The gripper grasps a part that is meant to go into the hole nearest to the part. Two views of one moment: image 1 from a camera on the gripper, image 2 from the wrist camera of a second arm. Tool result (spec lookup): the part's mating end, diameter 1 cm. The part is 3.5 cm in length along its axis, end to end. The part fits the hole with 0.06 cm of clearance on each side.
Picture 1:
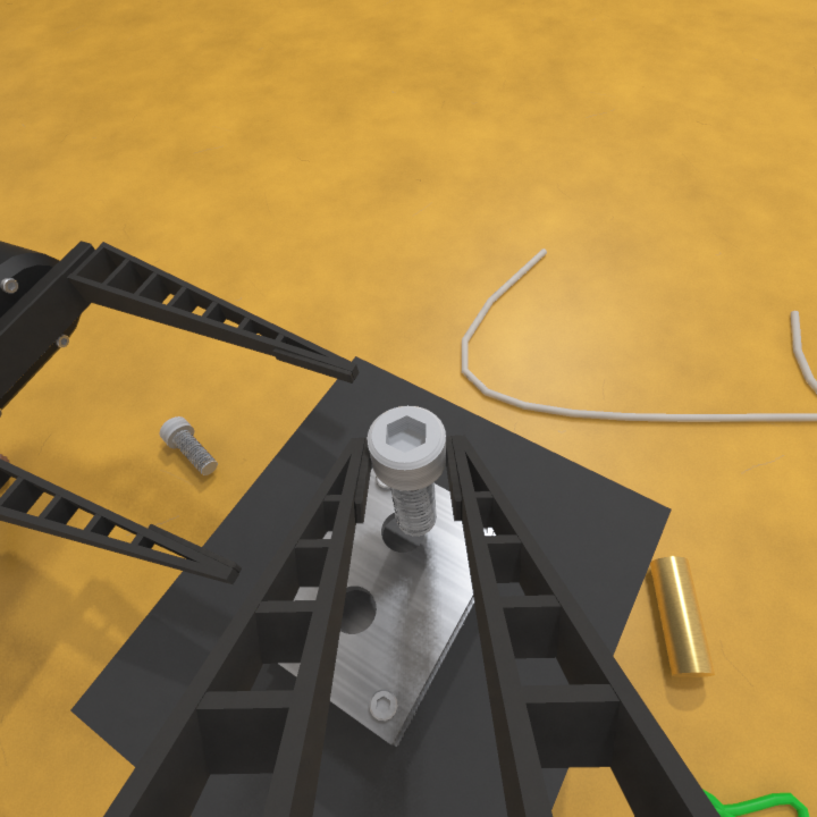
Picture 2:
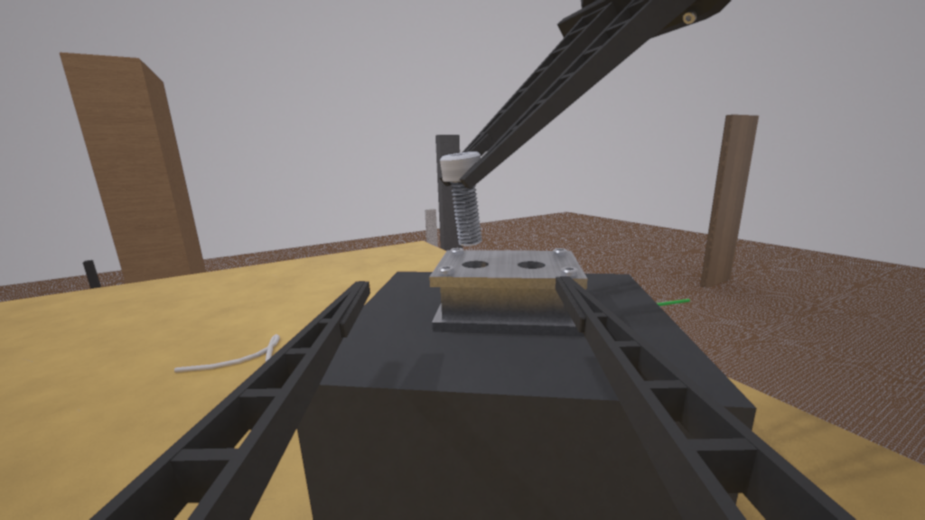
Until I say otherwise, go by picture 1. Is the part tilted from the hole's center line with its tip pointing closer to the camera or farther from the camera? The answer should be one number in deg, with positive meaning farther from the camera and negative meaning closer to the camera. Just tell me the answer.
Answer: -7
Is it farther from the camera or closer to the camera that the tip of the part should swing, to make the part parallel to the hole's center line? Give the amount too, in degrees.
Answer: farther, 7 degrees
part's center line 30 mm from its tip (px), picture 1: (407, 449)
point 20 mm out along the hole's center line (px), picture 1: (398, 501)
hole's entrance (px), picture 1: (402, 531)
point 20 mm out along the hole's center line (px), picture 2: (474, 216)
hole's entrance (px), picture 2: (475, 264)
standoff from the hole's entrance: 8.5 mm
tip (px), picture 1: (416, 518)
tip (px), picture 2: (470, 242)
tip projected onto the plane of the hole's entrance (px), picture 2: (471, 262)
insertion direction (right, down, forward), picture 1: [0.04, 0.52, 0.85]
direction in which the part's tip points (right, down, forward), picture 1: [0.07, 0.62, 0.78]
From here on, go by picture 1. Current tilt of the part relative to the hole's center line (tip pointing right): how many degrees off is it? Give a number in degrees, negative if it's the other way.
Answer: +1
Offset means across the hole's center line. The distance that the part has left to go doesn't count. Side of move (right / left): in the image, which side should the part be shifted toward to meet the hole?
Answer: Left
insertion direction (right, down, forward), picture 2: [0.03, 0.96, 0.27]
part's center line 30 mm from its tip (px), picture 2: (461, 168)
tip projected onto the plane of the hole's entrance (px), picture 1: (417, 530)
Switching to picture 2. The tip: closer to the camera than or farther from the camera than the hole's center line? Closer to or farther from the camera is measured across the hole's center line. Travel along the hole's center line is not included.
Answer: farther
